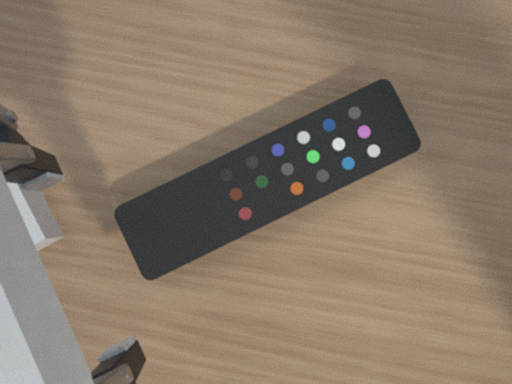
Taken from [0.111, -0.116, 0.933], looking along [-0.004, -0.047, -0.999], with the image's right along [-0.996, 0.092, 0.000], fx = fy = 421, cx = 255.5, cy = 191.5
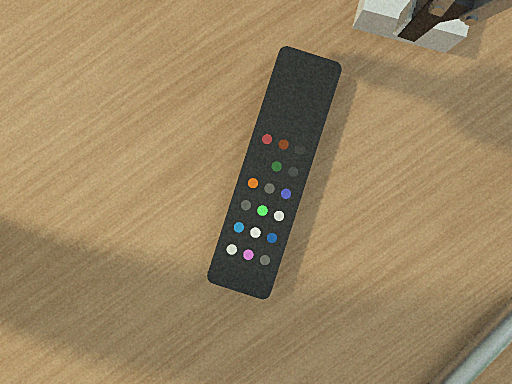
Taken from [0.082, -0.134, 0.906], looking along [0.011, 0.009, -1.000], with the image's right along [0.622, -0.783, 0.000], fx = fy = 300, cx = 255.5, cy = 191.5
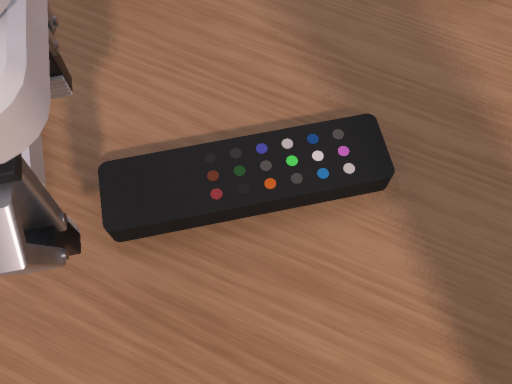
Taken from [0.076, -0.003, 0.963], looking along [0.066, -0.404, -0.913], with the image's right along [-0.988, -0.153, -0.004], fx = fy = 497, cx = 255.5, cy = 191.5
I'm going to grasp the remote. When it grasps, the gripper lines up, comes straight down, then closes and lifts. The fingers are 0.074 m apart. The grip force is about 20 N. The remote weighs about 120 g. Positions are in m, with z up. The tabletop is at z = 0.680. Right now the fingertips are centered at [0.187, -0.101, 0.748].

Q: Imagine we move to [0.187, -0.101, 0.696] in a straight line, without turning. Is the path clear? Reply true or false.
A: true
